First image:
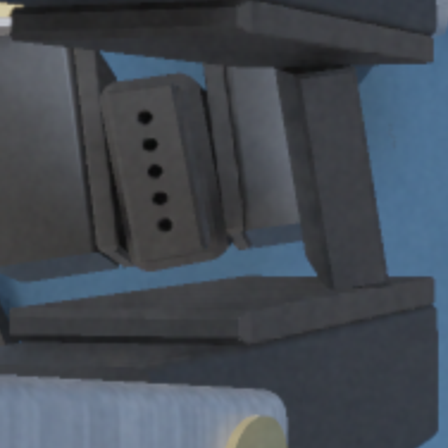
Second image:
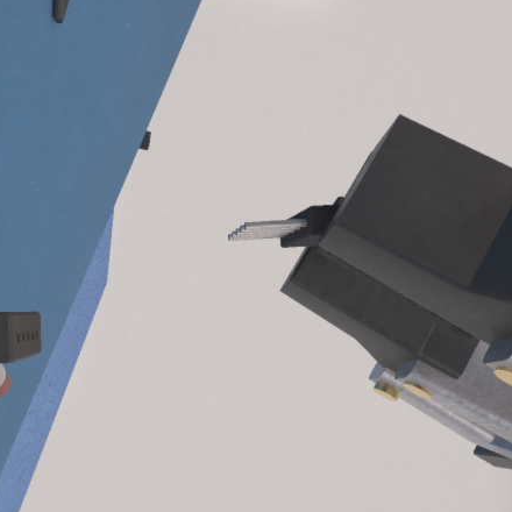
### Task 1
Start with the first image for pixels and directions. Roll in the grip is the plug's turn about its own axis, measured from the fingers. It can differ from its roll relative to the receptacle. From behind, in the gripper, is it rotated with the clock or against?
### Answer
against

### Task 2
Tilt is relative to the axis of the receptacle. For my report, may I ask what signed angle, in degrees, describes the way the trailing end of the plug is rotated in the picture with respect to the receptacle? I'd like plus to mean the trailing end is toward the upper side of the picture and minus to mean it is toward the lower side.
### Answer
-6°

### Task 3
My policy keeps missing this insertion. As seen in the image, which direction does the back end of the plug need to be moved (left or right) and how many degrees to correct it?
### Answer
Left, 5 degrees

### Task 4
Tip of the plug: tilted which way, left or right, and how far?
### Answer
5° to the left

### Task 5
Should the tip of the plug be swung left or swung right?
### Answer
It should be swung right.

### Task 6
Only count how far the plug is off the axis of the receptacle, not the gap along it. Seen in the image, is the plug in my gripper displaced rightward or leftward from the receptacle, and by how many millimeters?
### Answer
Rightward, 12.8 mm

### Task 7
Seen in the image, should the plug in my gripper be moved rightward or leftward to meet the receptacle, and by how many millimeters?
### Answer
Leftward, 12.8 mm

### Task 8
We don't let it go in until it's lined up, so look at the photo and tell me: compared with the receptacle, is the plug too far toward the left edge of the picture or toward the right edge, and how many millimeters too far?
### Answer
Toward the right edge, 12.8 mm

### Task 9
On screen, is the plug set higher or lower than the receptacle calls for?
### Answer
higher

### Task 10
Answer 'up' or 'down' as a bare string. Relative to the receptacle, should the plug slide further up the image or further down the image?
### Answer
down

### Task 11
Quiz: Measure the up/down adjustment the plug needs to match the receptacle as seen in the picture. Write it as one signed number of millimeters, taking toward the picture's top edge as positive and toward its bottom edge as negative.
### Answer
-1.5 mm
